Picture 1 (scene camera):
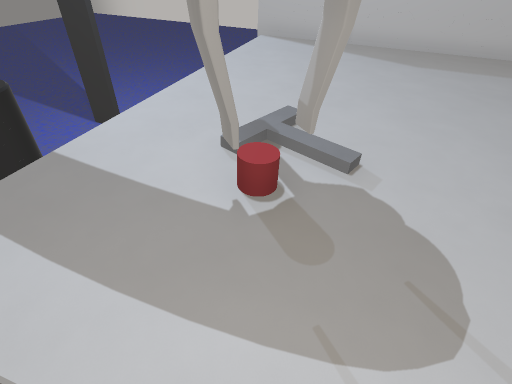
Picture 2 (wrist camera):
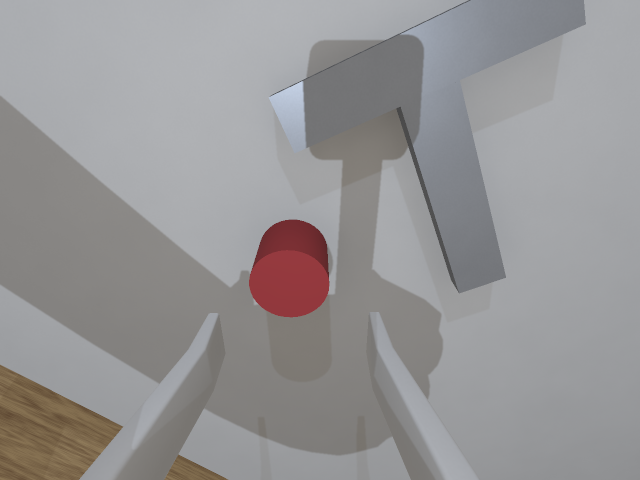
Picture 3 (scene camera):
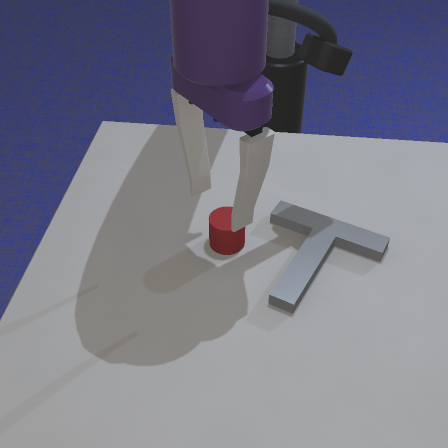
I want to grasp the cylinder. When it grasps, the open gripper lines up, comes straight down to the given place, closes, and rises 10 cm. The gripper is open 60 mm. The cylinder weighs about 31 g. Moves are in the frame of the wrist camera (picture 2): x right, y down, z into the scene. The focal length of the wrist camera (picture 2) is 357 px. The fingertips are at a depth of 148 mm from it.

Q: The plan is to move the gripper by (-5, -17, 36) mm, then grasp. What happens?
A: It's held firmly, and lifts cleanly.

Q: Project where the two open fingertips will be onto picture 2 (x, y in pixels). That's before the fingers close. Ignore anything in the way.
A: (231, 282) and (347, 281)

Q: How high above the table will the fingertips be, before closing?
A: 13 mm

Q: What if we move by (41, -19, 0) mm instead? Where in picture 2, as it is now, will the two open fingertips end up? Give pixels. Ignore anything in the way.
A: (322, 288) and (467, 286)

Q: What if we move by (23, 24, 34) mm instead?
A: (286, 365) and (404, 363)

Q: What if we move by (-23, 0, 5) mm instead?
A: (171, 331) and (311, 330)
